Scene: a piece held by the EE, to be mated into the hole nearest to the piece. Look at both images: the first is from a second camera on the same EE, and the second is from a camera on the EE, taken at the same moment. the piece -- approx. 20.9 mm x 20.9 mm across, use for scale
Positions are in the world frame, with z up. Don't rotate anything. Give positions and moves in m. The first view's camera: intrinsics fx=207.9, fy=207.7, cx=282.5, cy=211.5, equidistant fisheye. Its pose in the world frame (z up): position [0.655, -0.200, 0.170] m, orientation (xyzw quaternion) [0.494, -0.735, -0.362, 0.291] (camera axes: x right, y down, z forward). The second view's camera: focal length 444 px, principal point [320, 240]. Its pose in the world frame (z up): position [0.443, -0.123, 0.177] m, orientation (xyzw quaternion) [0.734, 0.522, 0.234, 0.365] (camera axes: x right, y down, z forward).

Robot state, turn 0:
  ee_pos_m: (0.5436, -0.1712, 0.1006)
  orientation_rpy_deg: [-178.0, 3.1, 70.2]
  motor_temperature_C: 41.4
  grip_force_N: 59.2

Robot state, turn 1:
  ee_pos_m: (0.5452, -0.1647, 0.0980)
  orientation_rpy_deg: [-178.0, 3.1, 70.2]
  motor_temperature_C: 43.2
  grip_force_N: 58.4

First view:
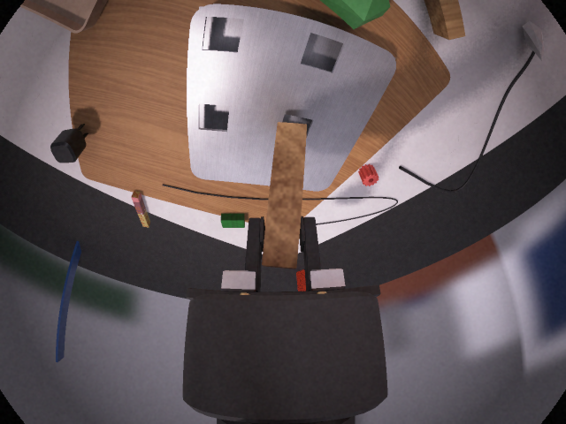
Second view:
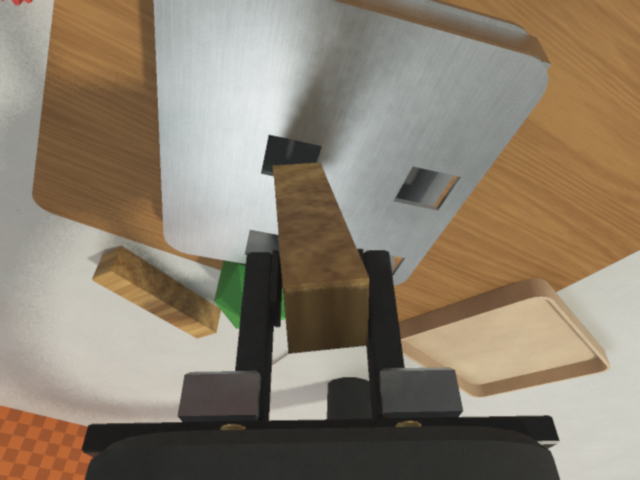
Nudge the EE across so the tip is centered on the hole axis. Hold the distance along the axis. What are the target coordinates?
(0.5383, -0.1663, 0.0980)

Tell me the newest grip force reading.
58.4 N
